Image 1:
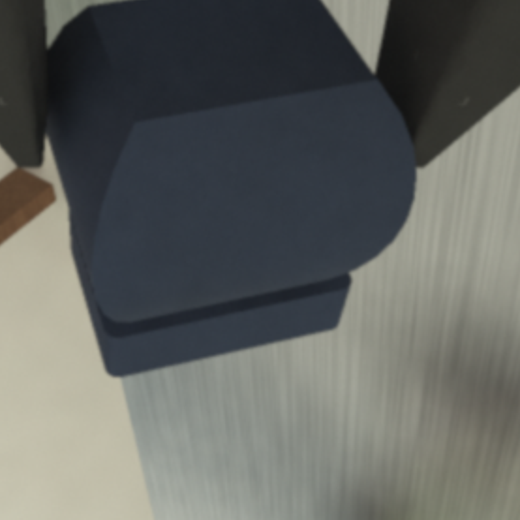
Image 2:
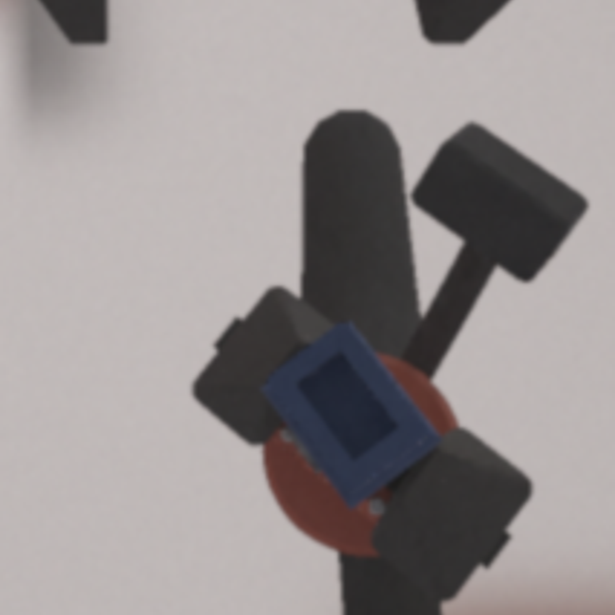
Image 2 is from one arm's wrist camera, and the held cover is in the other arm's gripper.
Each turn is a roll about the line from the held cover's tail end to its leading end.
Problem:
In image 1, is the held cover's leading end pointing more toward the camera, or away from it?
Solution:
away
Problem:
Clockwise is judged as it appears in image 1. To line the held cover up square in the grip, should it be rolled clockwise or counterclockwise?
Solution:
clockwise
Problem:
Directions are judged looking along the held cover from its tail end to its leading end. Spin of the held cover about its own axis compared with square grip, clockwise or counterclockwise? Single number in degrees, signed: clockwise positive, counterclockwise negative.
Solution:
-14
